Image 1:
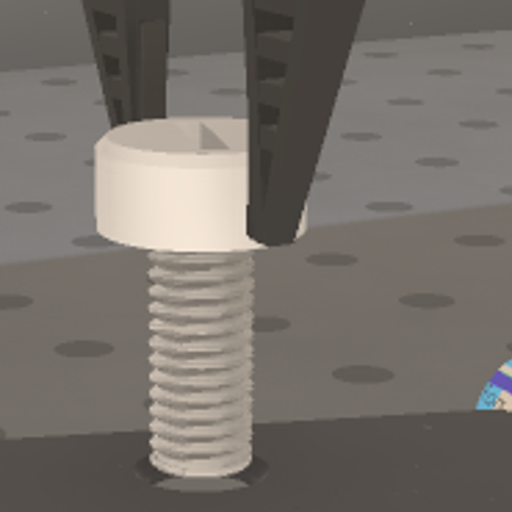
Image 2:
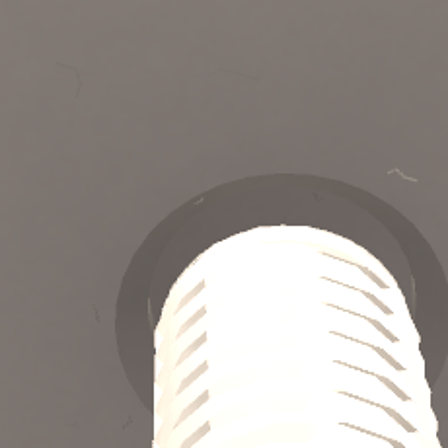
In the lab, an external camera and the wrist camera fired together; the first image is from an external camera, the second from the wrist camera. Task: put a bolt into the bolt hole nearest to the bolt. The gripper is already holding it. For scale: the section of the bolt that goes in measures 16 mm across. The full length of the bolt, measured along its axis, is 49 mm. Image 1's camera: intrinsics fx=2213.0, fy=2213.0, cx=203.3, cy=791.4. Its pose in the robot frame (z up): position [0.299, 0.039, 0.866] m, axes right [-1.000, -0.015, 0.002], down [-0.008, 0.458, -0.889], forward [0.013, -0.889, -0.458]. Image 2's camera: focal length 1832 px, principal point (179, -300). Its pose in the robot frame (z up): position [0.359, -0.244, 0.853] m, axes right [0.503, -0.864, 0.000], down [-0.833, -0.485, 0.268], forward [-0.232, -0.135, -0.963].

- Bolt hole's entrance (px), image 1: (201, 468)
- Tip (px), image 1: (201, 462)
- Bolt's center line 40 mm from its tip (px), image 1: (201, 196)
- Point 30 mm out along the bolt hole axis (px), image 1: (201, 272)
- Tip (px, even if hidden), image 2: (284, 333)
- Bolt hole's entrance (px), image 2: (283, 324)
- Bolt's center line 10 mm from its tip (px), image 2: (294, 441)
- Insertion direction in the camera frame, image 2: [0.00, -0.27, 0.96]
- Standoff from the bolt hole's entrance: 1.1 mm
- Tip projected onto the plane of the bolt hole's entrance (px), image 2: (283, 322)
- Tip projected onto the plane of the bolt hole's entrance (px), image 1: (201, 468)
